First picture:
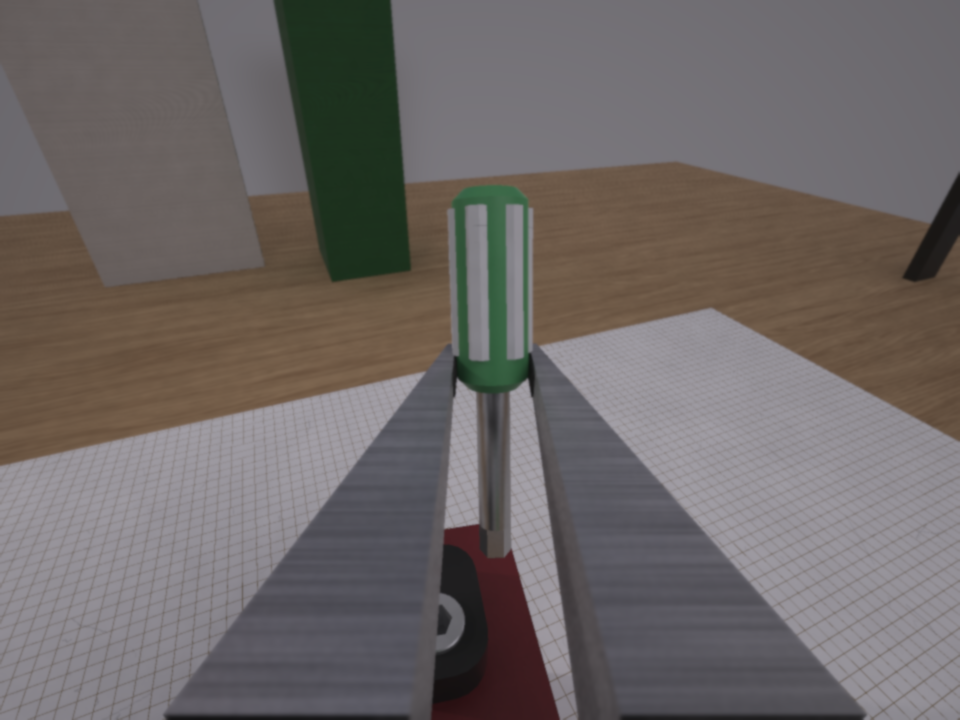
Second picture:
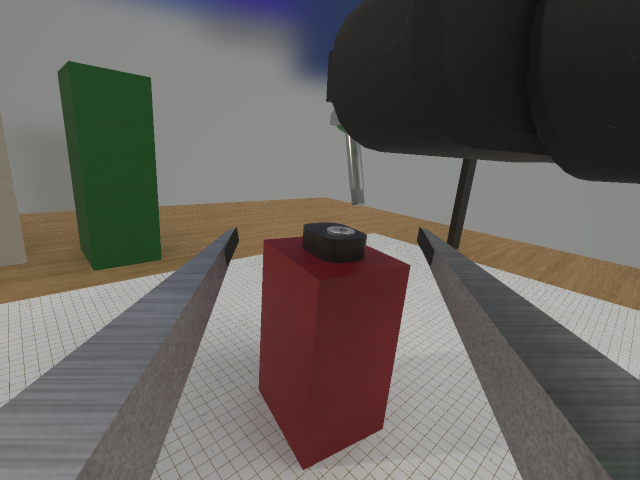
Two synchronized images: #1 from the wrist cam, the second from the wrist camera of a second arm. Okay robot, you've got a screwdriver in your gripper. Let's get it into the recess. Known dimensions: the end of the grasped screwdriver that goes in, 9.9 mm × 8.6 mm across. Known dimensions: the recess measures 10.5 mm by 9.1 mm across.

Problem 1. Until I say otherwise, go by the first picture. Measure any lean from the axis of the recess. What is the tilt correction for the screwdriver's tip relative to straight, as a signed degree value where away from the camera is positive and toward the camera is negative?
+20.9°

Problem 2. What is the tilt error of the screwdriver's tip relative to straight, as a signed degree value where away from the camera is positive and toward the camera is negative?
-20.9°

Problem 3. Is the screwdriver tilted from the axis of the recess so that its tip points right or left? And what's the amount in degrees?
1.0 degrees right

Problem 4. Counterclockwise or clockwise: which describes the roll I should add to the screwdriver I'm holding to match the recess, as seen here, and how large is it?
Counterclockwise, 11.0°.

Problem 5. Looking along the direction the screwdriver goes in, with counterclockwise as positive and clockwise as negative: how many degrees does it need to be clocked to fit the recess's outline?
11.0°

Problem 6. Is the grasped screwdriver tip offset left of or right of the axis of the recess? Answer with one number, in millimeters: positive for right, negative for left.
19

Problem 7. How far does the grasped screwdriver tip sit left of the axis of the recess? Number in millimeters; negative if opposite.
-19

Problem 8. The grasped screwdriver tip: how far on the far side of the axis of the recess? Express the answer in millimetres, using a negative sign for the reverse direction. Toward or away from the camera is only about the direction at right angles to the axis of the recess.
14
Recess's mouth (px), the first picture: (435, 620)
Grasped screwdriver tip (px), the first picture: (495, 550)
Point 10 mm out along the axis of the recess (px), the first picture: (433, 602)
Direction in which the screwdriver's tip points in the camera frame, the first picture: [0.02, 0.98, 0.21]
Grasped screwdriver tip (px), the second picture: (358, 204)
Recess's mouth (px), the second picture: (340, 229)
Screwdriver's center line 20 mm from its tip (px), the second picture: (356, 176)
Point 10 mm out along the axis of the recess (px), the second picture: (342, 214)
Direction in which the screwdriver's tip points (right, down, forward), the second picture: [0.08, 1.00, -0.05]
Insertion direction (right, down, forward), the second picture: [-0.08, 0.96, 0.27]
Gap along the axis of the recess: 13 mm
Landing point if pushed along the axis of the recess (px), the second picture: (356, 224)
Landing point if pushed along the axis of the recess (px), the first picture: (494, 575)

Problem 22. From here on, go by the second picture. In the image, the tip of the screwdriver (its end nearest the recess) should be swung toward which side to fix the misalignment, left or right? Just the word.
left

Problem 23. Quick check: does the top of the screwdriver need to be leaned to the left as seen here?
No.
